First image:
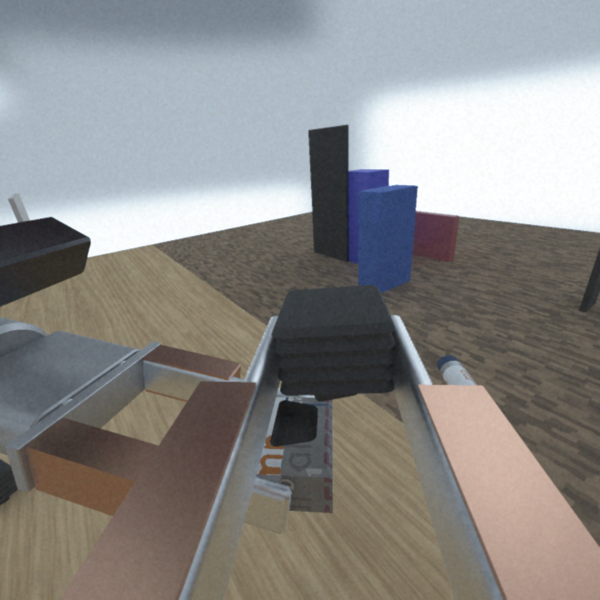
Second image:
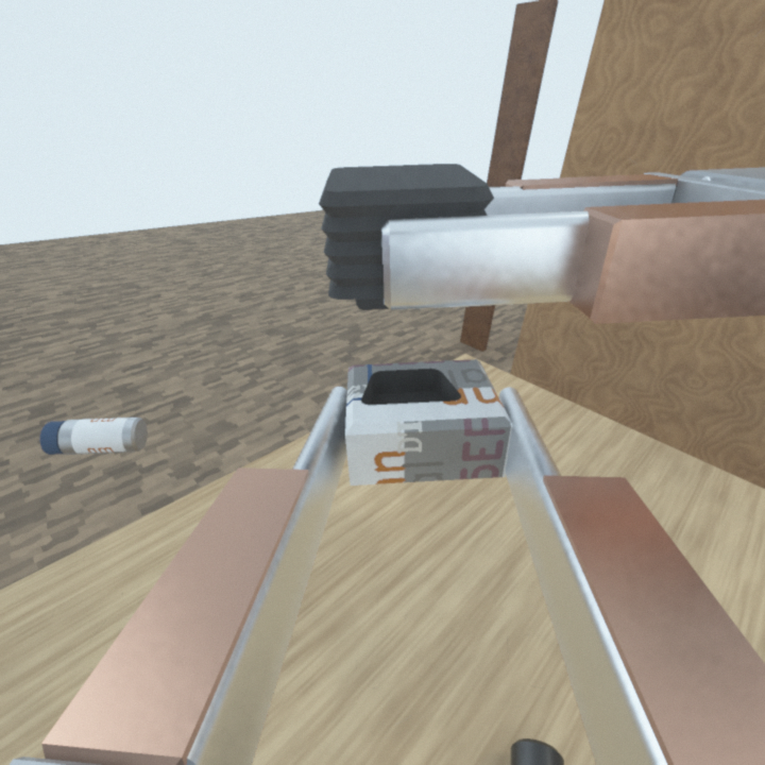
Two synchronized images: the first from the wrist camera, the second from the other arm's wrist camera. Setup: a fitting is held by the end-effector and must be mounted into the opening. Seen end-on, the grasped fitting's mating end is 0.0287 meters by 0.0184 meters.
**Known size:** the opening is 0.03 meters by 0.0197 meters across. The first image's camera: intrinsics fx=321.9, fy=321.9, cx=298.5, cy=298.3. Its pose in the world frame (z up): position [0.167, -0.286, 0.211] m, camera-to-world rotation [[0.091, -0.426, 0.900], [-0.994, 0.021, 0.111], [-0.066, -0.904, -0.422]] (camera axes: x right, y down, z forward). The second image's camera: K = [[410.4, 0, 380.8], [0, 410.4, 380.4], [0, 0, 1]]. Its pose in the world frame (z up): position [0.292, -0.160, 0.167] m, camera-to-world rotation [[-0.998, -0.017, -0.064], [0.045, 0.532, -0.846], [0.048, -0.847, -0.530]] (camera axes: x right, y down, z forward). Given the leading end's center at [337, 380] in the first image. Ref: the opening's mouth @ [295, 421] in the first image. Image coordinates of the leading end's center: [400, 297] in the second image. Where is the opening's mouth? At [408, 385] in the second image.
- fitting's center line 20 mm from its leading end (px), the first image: [334, 339]
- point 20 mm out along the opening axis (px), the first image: [293, 384]
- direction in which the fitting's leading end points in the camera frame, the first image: [0.11, 0.93, 0.35]
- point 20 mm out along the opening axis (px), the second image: [409, 326]
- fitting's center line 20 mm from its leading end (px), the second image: [400, 233]
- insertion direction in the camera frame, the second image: [0.03, 0.85, 0.53]
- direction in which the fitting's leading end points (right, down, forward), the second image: [0.03, 0.82, 0.57]
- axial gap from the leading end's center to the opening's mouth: 21.9 mm
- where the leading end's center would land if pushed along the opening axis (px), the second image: [400, 356]
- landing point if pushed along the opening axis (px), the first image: [337, 421]
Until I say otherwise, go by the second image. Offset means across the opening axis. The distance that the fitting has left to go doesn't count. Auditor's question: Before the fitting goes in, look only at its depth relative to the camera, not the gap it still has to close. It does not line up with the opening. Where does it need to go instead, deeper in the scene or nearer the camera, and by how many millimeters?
Nearer the camera, 18.8 mm
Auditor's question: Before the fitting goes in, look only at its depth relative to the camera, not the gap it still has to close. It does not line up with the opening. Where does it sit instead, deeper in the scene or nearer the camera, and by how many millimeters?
Deeper in the scene, 18.8 mm
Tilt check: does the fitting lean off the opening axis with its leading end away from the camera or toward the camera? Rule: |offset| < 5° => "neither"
neither
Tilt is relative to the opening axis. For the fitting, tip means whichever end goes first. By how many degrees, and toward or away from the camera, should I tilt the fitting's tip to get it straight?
3 degrees, toward the camera.
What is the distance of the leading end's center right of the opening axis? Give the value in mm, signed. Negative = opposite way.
-2.6
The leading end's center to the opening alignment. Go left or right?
right
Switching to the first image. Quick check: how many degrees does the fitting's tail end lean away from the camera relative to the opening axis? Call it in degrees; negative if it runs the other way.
0
